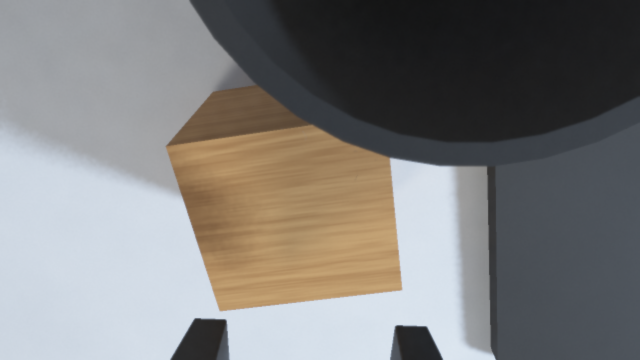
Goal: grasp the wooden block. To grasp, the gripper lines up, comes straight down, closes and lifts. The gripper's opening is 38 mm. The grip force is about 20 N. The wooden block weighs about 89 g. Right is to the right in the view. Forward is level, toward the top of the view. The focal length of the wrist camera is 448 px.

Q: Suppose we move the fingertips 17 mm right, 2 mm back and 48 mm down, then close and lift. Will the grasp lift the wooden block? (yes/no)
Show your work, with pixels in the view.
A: Open fingertips: (307, 242) and (421, 247)
Their height above the table: 29 mm
Way in: a finger hits the wooden block at (304, 301).
Answer: no
